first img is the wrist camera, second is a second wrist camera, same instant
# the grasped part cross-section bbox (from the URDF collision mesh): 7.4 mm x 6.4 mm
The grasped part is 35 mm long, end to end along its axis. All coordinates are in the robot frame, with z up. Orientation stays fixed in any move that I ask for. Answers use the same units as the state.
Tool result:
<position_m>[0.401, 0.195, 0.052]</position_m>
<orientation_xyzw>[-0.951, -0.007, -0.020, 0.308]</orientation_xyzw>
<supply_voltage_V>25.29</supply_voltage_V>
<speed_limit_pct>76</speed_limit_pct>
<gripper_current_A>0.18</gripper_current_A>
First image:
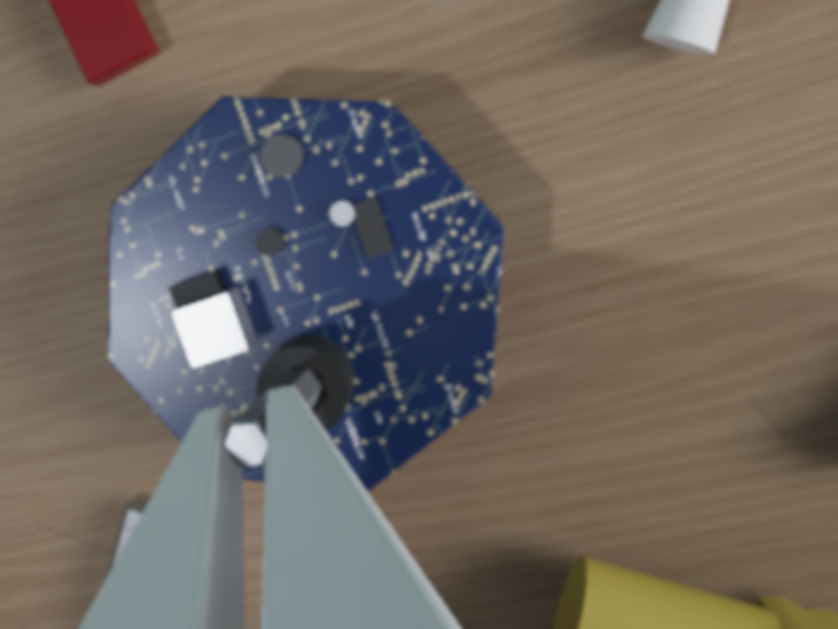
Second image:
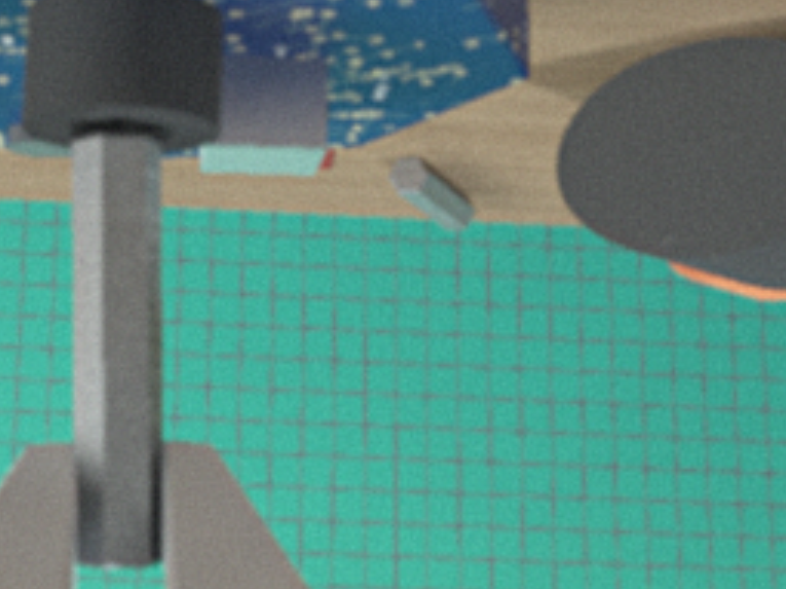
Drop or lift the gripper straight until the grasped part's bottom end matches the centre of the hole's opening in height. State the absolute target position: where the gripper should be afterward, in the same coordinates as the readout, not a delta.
[0.401, 0.195, 0.052]

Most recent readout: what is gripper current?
0.18 A
